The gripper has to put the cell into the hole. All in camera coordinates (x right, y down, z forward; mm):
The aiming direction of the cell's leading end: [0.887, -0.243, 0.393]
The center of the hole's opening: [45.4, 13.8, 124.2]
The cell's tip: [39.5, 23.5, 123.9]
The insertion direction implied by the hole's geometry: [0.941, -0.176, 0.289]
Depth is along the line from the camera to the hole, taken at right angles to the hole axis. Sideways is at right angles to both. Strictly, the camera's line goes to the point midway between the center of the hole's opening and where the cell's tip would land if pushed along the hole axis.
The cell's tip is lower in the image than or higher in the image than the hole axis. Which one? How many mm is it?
7.7 mm lower

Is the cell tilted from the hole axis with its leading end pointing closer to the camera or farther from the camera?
farther

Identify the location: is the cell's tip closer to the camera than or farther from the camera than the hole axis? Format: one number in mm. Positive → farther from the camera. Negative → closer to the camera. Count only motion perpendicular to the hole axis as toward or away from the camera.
3.8

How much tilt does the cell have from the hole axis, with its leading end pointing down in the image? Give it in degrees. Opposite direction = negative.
-6
